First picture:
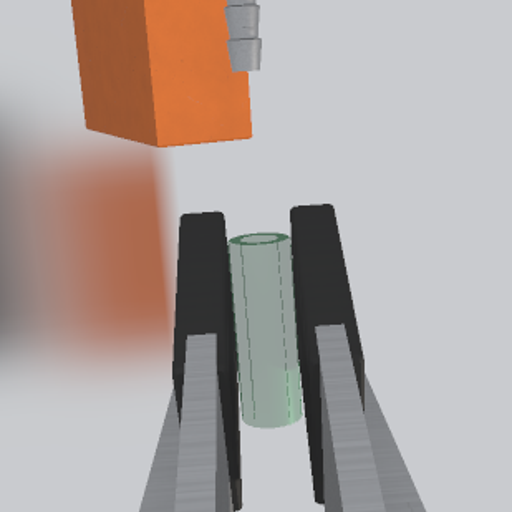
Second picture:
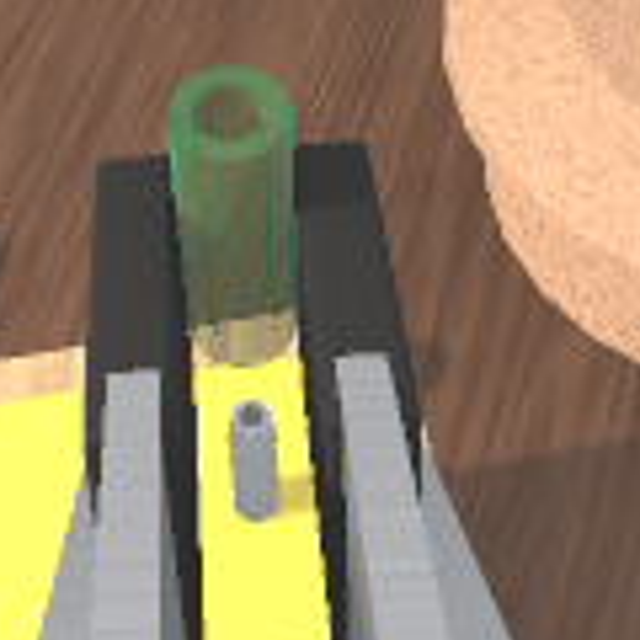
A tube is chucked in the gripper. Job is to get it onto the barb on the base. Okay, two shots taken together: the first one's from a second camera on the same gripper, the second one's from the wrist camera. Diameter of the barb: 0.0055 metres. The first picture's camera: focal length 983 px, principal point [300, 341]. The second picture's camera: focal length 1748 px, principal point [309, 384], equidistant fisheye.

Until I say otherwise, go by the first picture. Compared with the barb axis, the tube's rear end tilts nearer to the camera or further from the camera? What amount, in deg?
0 degrees
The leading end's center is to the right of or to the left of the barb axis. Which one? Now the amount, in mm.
0 mm
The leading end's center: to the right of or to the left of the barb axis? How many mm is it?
0 mm
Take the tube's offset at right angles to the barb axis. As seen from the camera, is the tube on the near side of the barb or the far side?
near
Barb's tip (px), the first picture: [246, 70]
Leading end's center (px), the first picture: [259, 238]
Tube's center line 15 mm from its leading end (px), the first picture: [265, 330]
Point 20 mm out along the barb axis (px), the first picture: [255, 200]
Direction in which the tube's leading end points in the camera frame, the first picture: [-0.06, -0.95, -0.30]
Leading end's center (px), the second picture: [244, 323]
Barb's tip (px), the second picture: [251, 416]
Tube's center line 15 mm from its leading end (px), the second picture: [236, 226]
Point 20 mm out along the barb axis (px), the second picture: [244, 310]
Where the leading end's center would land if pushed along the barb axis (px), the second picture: [252, 458]
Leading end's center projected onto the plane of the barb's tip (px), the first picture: [247, 71]
